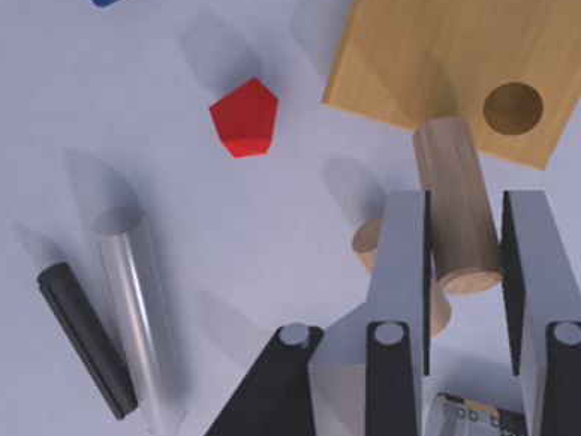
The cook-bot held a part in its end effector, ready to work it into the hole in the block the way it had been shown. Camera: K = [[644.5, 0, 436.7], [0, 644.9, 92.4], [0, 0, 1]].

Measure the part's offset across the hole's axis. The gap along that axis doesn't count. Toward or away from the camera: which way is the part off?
Away from the camera
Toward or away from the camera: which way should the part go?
Toward the camera
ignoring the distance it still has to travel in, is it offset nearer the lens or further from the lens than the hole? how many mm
further from the lens, 0.7 mm
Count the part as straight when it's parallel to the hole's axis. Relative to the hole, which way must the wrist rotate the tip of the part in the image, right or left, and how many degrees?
Right, 6 degrees
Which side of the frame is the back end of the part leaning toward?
Right
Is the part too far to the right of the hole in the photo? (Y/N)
N
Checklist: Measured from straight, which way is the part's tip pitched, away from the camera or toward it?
The tip is pitched 29° toward the camera.
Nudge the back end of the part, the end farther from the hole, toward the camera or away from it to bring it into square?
Toward the camera
